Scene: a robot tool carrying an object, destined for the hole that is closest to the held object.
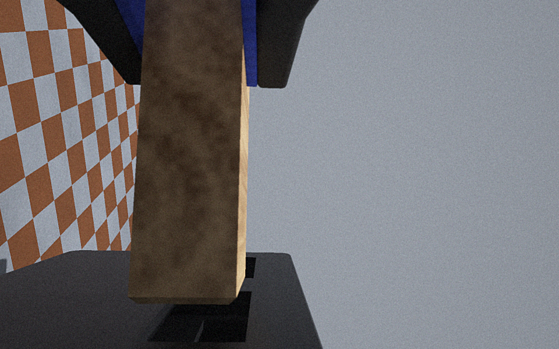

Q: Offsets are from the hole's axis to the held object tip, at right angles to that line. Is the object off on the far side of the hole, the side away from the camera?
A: No
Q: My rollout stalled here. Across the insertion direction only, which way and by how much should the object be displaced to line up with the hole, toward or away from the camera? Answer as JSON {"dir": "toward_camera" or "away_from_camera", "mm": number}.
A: {"dir": "away_from_camera", "mm": 1.3}
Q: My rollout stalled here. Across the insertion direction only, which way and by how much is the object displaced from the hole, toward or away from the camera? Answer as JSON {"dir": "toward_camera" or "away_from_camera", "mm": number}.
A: {"dir": "toward_camera", "mm": 1.3}
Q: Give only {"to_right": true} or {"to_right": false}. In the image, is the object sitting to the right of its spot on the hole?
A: {"to_right": false}
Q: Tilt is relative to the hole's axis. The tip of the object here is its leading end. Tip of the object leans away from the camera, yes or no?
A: No
